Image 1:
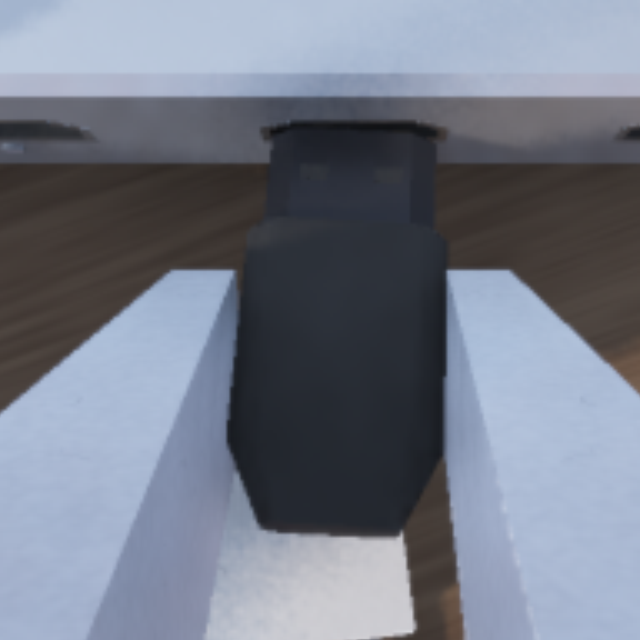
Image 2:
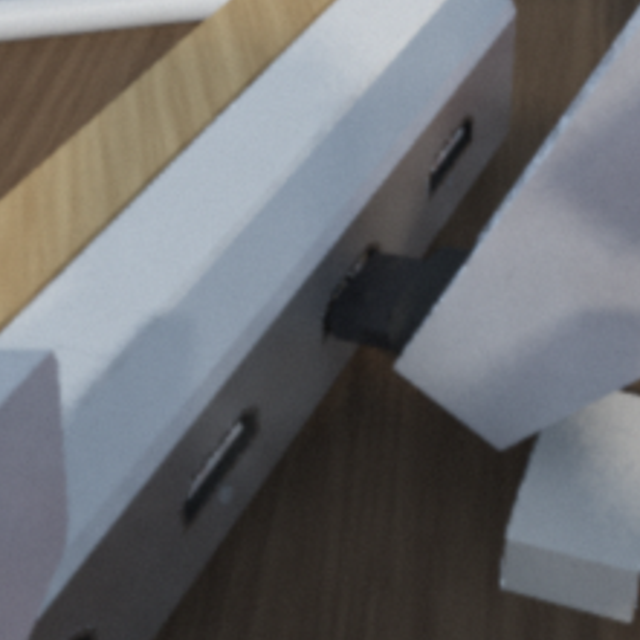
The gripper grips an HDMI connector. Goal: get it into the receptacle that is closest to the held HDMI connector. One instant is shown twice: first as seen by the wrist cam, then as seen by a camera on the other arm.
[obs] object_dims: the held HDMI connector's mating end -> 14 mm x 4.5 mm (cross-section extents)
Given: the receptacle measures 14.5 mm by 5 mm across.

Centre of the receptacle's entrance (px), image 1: (354,130)
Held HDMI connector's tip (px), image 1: (354,140)
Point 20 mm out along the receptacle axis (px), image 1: (353,368)
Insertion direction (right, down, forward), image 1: [0.00, -0.96, 0.27]
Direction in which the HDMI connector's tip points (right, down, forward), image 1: [0.05, -0.88, 0.47]
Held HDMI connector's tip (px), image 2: (357,289)
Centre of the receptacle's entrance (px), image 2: (351,286)
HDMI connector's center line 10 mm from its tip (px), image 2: (427,301)
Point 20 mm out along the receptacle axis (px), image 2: (501,334)
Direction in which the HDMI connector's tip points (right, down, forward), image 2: [-0.86, -0.11, 0.50]
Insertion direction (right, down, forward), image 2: [-0.90, -0.26, 0.34]
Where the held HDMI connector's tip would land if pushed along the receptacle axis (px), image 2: (351,287)
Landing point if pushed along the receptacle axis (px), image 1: (354,130)
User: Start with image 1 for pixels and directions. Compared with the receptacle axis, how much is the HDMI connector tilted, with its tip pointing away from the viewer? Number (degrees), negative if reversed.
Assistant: 12.4
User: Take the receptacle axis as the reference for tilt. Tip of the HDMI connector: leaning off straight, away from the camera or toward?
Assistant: Away
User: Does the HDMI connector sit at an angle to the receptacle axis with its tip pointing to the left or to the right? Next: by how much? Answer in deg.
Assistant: 3.1° right
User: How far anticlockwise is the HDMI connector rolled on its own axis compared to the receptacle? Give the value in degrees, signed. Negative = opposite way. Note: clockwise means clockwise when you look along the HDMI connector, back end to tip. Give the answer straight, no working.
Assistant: 0.0
